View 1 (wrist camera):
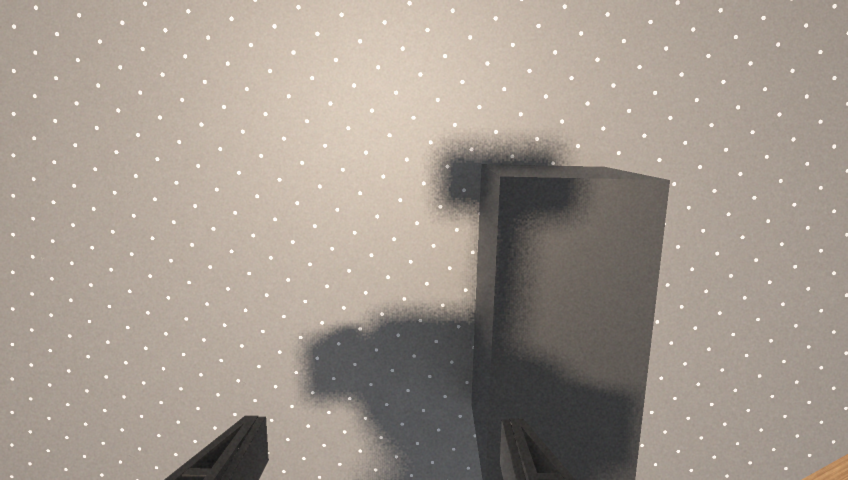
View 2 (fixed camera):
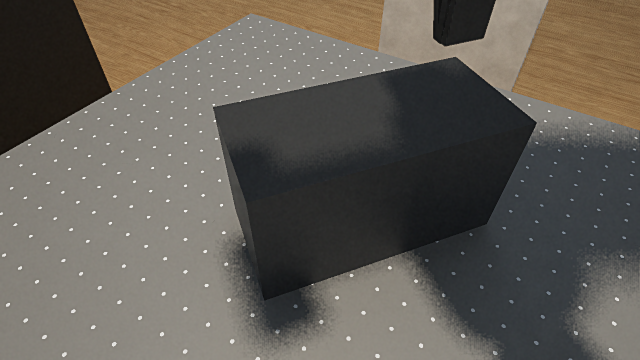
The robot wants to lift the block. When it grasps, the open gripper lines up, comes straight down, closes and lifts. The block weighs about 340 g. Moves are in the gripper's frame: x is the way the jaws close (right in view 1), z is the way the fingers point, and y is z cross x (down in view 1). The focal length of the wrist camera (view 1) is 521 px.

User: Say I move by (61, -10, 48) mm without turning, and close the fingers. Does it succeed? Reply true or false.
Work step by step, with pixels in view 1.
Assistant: Open fingertips: (482, 333) and (658, 334)
Their height above the table: 56 mm
Way in: clear.
The fingers overlap it by 7 mm from their tips.
Width at the pads: 53 mm
Once gripped, the pads press on it head-on.
Weight: about 340 g
Center of mass: (550, 315), 2 mm horizontally from the middle of where it's gripped
The pads can hold that.
Answer: true
